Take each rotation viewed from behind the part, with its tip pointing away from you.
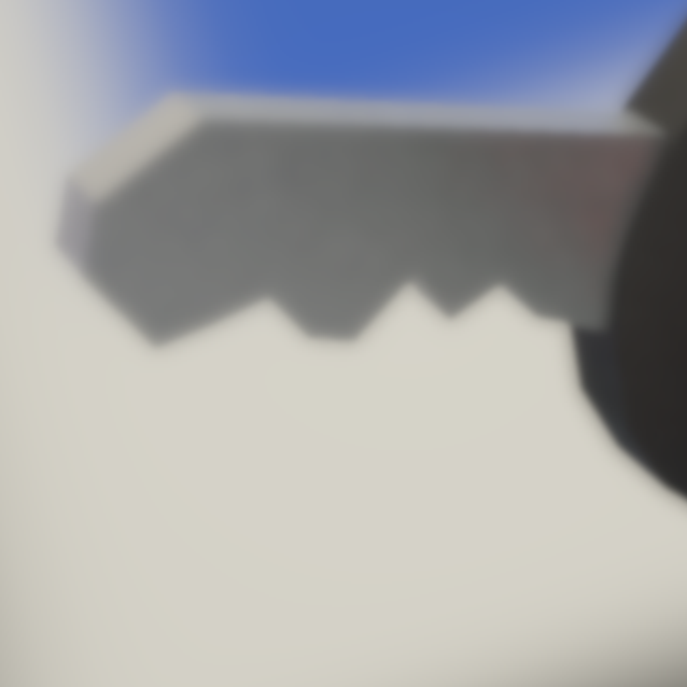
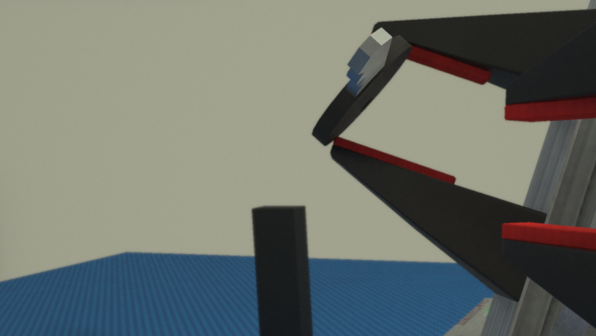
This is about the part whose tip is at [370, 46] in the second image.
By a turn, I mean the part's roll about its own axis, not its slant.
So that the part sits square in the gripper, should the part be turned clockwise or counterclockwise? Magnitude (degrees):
23° clockwise
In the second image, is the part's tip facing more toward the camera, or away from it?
toward
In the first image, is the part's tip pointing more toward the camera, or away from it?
toward
